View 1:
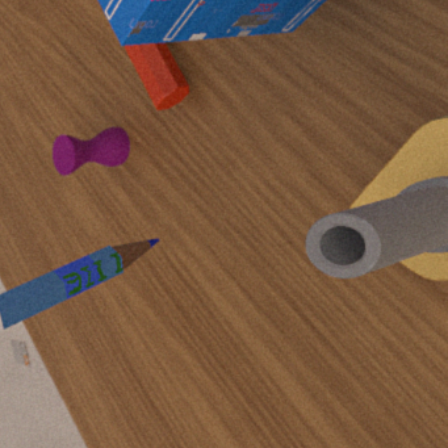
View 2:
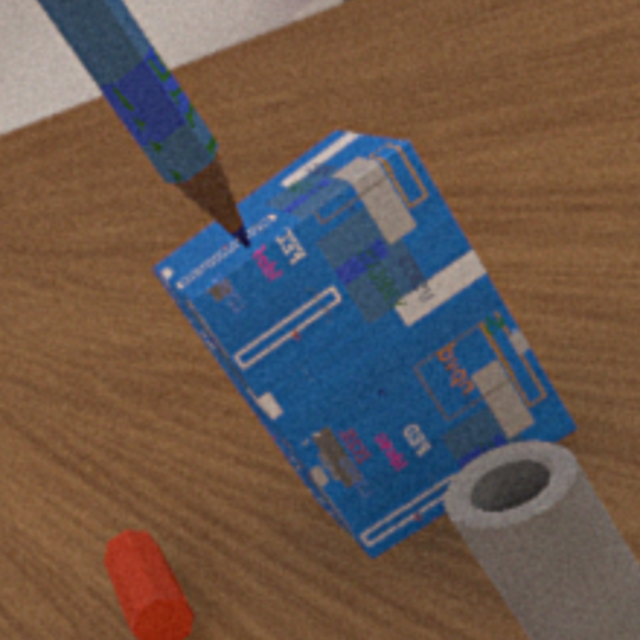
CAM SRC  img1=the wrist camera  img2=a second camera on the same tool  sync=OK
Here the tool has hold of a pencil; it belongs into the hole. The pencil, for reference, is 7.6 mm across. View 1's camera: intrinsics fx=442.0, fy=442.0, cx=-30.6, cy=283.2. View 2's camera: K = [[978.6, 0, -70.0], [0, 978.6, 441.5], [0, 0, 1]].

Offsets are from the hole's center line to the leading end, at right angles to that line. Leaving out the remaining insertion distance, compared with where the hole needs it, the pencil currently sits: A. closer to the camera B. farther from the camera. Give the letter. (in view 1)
B
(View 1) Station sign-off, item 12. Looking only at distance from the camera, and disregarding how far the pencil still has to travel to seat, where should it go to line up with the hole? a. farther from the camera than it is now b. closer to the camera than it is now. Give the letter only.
b
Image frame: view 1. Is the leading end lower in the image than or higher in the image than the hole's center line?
Higher
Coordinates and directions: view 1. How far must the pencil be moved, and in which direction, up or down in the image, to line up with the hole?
13 mm down
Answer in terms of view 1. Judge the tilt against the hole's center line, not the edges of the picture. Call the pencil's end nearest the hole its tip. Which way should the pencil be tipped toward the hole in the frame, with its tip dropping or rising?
dropping
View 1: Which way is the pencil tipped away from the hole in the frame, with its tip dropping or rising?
rising
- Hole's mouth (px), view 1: [339, 246]
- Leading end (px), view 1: [158, 239]
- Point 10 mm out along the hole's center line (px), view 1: [310, 255]
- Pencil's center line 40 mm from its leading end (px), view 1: [11, 307]
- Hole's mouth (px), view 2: [506, 481]
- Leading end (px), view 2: [248, 246]
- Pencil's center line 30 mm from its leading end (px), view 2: [119, 57]
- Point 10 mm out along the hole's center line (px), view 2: [469, 423]
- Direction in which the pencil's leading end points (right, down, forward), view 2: [0.64, 0.65, 0.41]
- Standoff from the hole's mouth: 40 mm
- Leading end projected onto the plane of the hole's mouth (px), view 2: [399, 471]
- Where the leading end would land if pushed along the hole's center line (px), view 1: [280, 207]
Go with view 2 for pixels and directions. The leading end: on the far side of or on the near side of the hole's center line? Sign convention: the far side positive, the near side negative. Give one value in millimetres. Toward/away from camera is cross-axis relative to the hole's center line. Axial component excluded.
+13
